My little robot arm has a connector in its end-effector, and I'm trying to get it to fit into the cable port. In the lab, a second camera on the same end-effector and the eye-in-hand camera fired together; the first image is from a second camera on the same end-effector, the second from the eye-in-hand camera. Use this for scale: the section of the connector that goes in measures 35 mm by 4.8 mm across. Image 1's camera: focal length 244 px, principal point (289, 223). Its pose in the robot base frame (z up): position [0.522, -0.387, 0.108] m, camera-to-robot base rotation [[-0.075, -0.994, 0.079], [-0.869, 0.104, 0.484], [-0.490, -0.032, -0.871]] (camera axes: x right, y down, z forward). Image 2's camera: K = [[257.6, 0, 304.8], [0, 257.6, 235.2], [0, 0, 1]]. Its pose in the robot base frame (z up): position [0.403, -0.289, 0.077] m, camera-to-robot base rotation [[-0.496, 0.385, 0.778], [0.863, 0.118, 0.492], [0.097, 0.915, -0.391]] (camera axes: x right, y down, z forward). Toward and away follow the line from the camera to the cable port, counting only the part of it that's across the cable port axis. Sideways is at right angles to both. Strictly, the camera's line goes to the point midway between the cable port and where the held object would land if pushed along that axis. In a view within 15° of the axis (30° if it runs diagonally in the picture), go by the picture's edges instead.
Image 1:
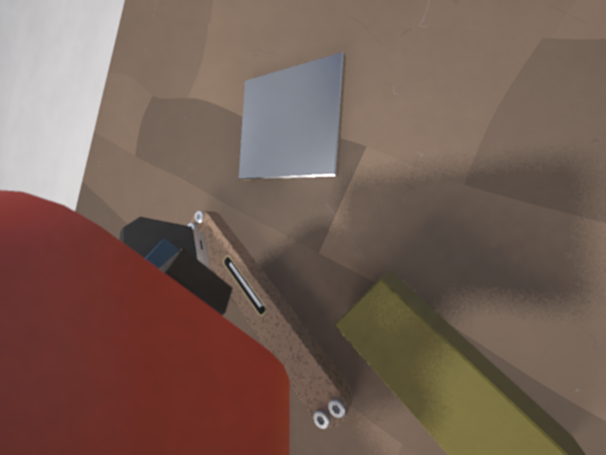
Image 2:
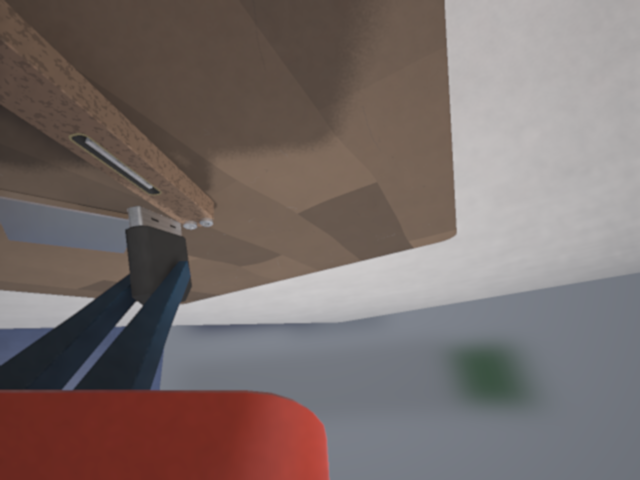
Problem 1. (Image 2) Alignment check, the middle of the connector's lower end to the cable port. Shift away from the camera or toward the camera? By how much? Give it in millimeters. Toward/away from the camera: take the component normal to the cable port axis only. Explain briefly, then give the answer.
Image 2: leading end at (157, 216), cable port at (122, 169)
Image 1: leading end at (207, 261), cable port at (243, 284)
Let g be the gap along the axis, d the offset away from image 2's camera, and s the offset to the right in image 2
s ≈ 14.1 mm
In image 2 it looks 15.2 mm out along the axis: 0.83 g + 0.55 d - 0.04 s = 15.2
In image 1 it looks -15.8 mm across the axis (down is positive): -0.96 d - 0.3 s = -15.8
Solving: g = 11.0 mm, d = 12.1 mm
Final answer: Toward, 12.1 mm
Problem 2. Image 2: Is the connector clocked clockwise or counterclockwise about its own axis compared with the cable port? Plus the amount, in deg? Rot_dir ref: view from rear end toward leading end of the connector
Clockwise, 11 degrees
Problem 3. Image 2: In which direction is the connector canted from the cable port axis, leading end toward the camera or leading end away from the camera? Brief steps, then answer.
If it were straight, the connector would be seen about 64° from end-on
It's seen about 75° from end-on
Its rear end leans 75 - 64 = 11° away from the camera, so its leading end points toward the camera
Final answer: Toward
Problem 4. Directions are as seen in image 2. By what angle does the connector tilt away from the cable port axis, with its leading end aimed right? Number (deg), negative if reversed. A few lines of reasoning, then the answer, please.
Leading end at (157, 216)
20 mm back along its center line: (163, 263)
If it were straight, that would be at (151, 261)
The difference has a component of 13.3 px right
At about 2.84 px/mm, that's 13.3 / 2.84 = 4.7 mm
Its rear end leans asin(4.7 / 20) = 14° that way, so its leading end points left
Final answer: -14
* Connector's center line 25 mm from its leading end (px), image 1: (154, 256)
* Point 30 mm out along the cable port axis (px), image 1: (194, 298)
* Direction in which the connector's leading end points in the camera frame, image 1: [0.67, 0.20, 0.71]
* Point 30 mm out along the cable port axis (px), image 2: (106, 244)
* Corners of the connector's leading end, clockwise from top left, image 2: (125, 207), (139, 205), (181, 223), (171, 224)
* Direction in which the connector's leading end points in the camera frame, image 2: [-0.19, -0.97, 0.12]
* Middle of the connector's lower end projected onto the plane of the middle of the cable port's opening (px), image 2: (160, 194)
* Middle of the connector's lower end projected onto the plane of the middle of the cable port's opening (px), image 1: (223, 259)
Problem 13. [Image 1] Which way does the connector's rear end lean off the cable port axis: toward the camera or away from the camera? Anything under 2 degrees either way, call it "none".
Away
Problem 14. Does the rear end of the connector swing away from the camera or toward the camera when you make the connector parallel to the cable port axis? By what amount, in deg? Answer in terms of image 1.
Toward, 11 degrees
